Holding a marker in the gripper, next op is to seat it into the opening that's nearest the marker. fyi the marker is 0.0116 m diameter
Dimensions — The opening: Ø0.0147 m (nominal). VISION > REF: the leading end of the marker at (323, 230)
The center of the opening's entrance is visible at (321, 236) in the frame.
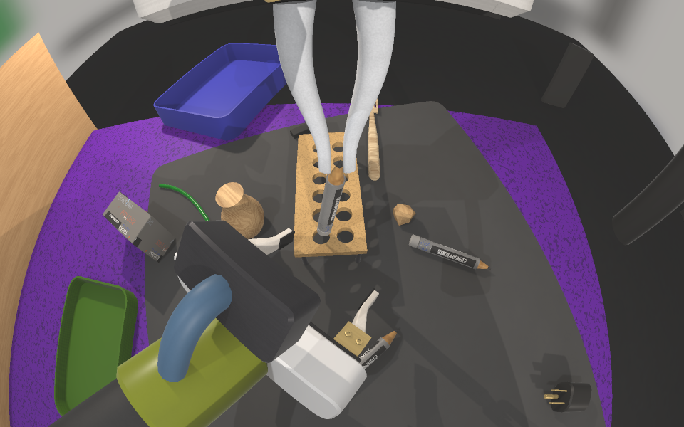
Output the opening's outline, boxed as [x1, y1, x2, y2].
[312, 228, 329, 244]

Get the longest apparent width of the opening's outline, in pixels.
17

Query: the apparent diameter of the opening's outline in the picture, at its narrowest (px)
16

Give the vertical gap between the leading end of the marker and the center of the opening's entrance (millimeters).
5.5

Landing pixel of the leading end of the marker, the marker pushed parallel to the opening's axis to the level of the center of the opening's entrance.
(324, 233)

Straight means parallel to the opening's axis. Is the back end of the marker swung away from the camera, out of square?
No

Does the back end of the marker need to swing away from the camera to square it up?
Yes

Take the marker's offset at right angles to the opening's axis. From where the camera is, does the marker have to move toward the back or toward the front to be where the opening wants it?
front

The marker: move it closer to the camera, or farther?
Closer

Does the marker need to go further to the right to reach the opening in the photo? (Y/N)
N

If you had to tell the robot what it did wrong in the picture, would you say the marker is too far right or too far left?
I'd say it's too far right.

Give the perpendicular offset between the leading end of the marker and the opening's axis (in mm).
3.8
